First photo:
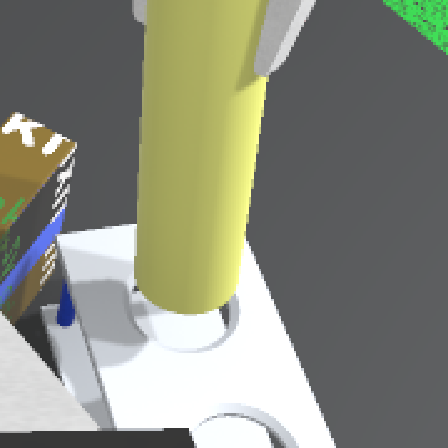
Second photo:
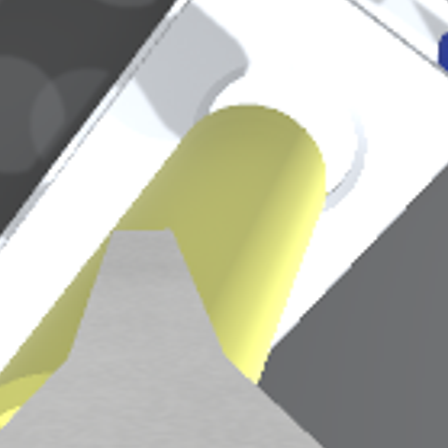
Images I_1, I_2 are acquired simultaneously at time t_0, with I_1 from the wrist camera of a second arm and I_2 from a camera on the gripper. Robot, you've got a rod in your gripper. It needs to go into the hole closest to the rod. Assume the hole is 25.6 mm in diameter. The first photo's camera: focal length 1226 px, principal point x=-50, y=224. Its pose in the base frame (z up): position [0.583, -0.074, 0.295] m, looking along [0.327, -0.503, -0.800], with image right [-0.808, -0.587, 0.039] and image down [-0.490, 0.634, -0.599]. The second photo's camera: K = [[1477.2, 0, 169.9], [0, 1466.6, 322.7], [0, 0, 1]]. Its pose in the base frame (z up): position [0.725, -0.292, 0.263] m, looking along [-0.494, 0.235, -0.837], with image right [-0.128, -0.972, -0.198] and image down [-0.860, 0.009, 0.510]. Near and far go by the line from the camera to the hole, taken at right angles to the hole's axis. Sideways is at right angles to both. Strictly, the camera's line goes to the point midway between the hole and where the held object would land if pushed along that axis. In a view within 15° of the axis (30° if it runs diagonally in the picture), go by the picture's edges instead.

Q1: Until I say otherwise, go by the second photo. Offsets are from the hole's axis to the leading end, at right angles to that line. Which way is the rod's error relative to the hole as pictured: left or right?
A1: Left
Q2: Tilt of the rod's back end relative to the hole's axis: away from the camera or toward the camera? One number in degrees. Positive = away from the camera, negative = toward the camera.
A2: -9
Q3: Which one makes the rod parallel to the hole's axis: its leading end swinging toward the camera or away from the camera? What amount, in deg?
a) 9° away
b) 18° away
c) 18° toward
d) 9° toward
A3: d
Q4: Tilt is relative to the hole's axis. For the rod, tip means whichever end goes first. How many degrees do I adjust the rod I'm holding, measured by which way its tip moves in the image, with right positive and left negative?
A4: -3°
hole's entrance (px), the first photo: x=181, y=303
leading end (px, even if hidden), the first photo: x=185, y=279
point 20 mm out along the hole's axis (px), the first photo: x=197, y=257
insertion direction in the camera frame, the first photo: [-0.04, 0.60, 0.80]
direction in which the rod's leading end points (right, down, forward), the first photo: [0.08, 0.68, 0.73]
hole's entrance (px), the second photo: x=278, y=144
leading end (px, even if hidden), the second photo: x=251, y=177
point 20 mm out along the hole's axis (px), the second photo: x=260, y=196
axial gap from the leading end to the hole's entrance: 13 mm
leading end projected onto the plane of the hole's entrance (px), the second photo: x=263, y=143
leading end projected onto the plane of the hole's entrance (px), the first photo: x=175, y=309
